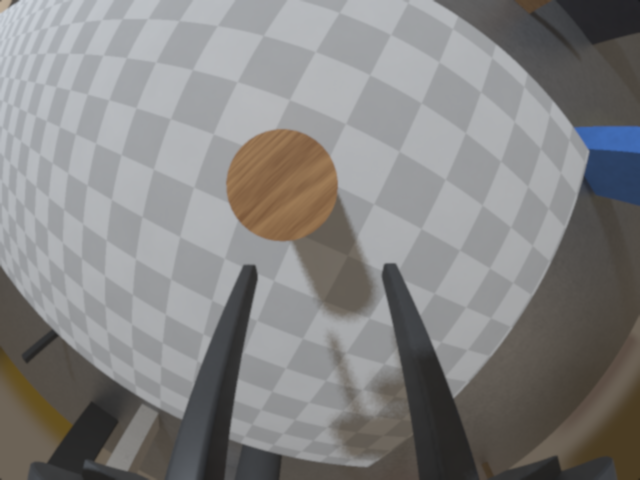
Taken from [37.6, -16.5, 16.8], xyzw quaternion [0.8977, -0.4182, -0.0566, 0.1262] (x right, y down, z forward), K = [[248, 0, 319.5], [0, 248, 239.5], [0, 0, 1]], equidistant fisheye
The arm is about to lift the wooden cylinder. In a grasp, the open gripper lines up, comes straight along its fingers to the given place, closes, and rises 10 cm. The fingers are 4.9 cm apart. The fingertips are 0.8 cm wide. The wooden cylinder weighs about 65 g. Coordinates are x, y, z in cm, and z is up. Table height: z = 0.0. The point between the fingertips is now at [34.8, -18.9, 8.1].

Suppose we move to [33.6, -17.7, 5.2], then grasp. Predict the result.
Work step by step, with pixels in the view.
Open fingertips: [238, 250] and [334, 250]
Their height above the table: 5.2 cm
Way in: clear.
Between the pads: nothing. They close 0.9 cm to the side of it.
Answer: The fingers miss it, and close on air.

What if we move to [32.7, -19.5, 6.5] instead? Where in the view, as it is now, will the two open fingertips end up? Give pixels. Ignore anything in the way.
[250, 296] and [353, 297]

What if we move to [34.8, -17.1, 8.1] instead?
[222, 243] and [350, 242]
